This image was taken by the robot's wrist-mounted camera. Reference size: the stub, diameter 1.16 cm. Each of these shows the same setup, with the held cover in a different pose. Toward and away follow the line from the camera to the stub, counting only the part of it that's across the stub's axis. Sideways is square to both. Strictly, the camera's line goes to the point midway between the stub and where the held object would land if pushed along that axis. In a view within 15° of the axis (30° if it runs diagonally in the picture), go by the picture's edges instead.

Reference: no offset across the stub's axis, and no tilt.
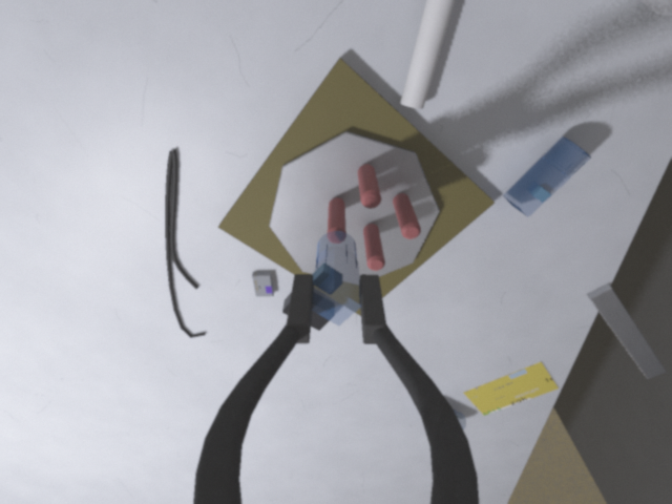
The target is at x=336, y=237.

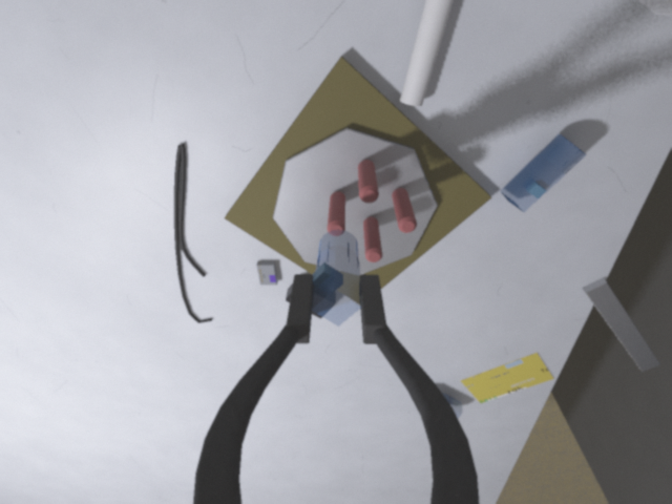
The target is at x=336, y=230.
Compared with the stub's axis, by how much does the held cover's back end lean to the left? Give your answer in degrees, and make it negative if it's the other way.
0.0

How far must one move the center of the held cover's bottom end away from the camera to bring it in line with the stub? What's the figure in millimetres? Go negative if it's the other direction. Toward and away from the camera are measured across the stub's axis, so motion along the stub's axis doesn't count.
3

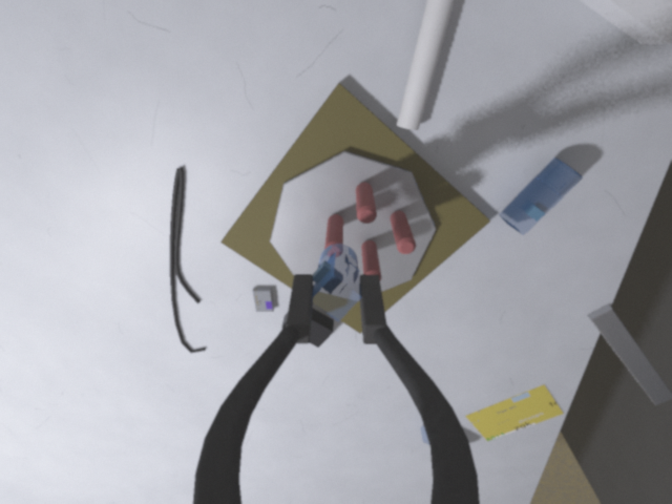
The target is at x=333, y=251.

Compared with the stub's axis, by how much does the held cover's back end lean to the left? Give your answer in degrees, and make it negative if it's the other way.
0.8

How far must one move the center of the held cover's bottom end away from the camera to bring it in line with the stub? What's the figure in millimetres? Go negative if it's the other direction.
0

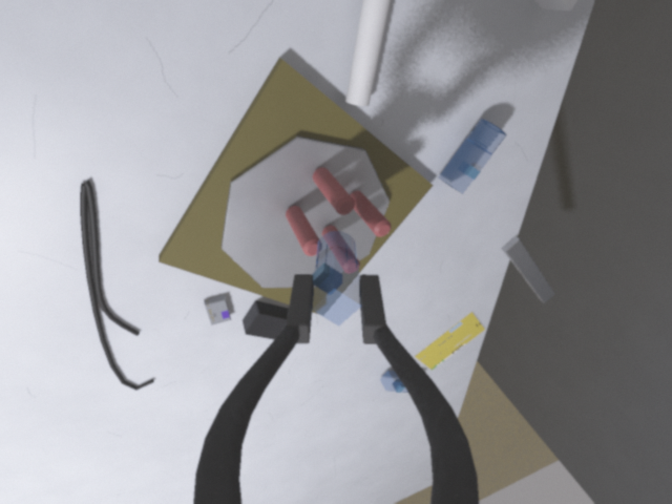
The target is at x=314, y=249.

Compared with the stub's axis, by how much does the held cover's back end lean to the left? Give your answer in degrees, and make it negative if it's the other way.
17.8

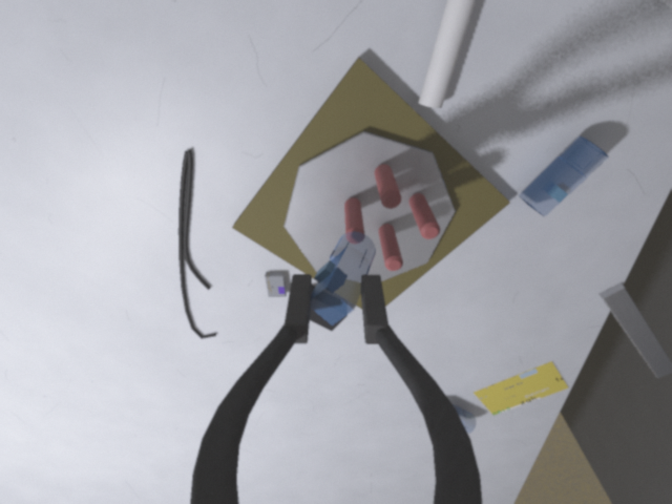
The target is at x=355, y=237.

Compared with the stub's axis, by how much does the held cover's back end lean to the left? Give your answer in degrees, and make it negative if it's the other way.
16.9

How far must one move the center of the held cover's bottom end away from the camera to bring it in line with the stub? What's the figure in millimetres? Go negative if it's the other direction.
0
